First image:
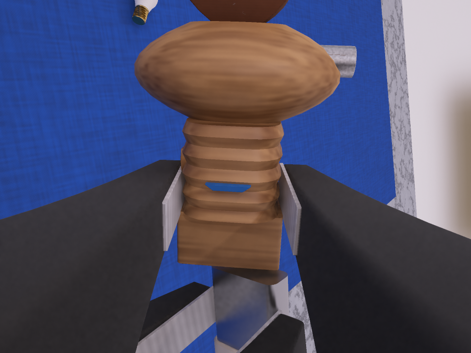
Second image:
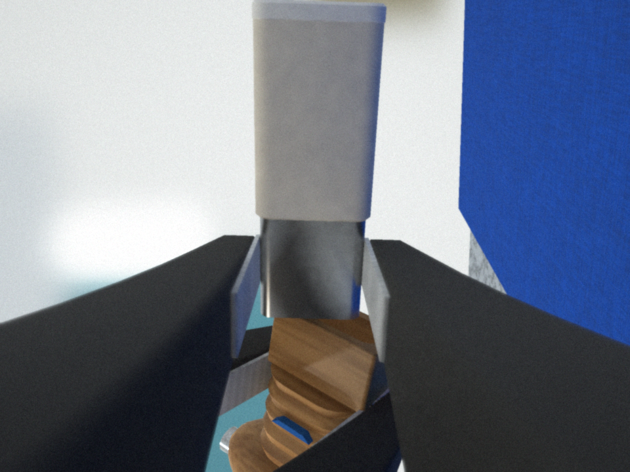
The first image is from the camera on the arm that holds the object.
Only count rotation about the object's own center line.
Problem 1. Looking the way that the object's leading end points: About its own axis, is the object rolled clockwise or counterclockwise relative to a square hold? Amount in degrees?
5° clockwise
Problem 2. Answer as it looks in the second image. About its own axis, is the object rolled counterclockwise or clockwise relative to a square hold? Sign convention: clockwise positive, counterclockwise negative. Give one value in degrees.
-5
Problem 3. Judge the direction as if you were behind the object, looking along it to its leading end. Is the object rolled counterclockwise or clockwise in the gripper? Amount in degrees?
5° clockwise
